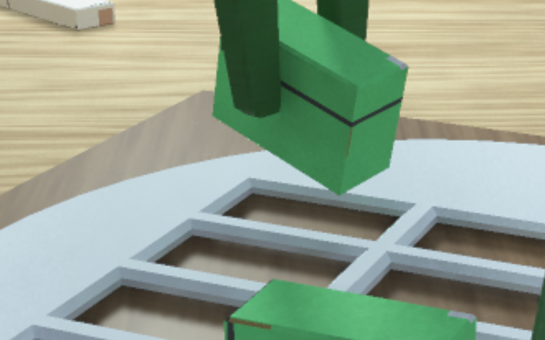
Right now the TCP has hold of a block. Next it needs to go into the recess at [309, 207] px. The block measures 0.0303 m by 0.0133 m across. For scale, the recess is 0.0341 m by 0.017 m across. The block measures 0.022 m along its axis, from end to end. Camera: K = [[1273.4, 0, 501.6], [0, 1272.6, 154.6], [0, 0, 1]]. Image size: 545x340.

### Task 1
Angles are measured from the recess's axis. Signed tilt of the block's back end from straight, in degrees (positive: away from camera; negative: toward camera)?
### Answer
-15°
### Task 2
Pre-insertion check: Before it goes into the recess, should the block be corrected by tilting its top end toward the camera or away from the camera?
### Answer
Its top end should be tilted 15° away from the camera.
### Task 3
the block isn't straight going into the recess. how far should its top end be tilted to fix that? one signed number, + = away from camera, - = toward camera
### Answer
+15°
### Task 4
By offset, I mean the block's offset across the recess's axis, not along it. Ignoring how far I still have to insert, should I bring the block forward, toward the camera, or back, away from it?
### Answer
I should bring it back.
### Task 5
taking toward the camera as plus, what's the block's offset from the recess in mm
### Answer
+15.7 mm
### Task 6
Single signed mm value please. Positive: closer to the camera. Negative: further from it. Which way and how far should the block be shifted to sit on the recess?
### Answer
-15.7
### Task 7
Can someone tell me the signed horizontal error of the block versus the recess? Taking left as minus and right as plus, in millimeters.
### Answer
-1.5 mm
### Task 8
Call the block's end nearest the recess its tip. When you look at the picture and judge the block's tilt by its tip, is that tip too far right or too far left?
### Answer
The tip is too far left.
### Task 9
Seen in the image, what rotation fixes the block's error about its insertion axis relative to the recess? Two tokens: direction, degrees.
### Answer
anticlockwise 16
